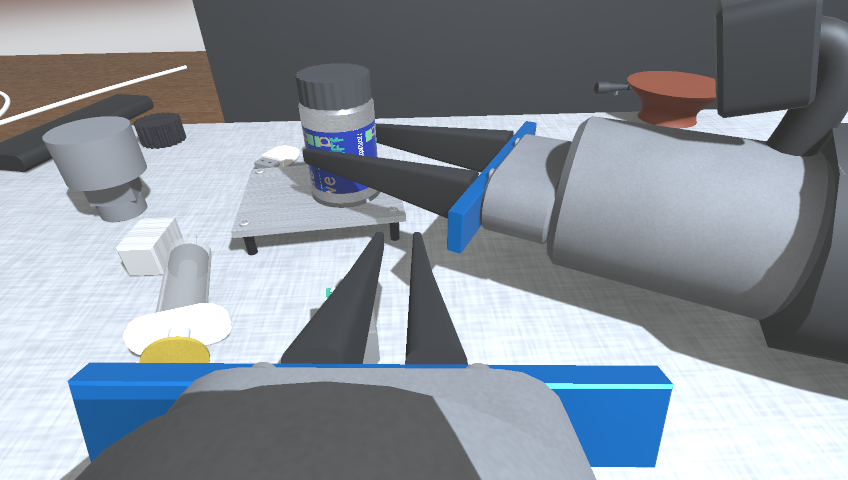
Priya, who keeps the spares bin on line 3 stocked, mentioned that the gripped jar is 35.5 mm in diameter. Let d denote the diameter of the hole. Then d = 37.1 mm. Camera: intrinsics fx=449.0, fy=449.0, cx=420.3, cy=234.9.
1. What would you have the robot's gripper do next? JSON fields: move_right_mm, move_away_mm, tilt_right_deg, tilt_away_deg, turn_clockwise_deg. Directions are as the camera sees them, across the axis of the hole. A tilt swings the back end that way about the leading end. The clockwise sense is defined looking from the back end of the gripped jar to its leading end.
{"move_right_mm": 0.0, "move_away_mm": 0.0, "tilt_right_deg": 0, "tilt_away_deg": 0, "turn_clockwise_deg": 0}

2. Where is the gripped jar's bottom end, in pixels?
(346, 189)

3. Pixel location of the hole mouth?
(346, 189)

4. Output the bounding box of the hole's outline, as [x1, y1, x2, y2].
[311, 174, 381, 207]

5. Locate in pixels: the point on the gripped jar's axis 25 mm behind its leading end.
(341, 146)

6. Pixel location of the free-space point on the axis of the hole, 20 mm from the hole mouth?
(342, 155)

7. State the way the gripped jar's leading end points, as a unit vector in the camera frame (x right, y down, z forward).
[0.01, 0.82, 0.57]

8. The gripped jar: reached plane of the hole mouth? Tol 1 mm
yes

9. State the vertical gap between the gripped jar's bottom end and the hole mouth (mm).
0.2

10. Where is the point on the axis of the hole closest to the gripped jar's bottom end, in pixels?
(346, 189)

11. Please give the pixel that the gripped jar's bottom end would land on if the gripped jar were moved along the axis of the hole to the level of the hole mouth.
(346, 189)

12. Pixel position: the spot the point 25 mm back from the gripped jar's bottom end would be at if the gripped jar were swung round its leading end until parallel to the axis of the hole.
(341, 146)
